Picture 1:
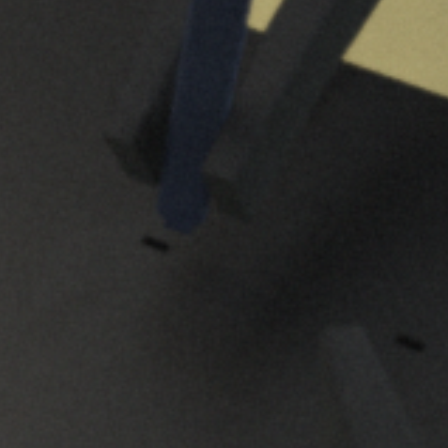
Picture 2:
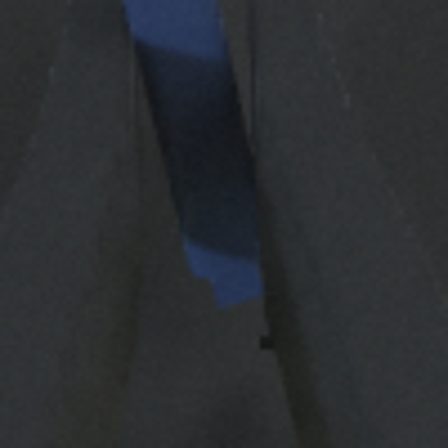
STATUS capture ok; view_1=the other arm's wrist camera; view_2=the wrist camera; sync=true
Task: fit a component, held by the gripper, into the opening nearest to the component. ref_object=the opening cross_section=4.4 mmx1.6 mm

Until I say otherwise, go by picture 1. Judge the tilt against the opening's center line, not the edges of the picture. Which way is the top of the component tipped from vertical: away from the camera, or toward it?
toward
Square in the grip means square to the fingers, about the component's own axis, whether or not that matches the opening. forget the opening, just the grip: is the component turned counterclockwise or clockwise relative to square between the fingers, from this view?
counterclockwise
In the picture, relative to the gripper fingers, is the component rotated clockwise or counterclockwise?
It's rotated counterclockwise.
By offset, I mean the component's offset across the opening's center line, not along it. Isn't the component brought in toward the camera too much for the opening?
Yes
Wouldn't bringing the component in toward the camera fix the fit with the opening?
No
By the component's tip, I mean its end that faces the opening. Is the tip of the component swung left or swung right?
It's swung left.
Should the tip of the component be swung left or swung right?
It should be swung right.
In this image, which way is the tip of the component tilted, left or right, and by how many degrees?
Left, 7 degrees
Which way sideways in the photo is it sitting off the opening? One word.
right
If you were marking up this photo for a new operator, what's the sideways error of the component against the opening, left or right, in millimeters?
Right, 3.5 mm
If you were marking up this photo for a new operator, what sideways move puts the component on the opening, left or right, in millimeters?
Left, 3.5 mm
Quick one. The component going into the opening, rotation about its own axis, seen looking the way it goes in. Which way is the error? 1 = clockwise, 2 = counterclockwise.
2
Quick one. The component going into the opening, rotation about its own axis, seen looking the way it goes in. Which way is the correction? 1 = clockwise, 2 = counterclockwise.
1
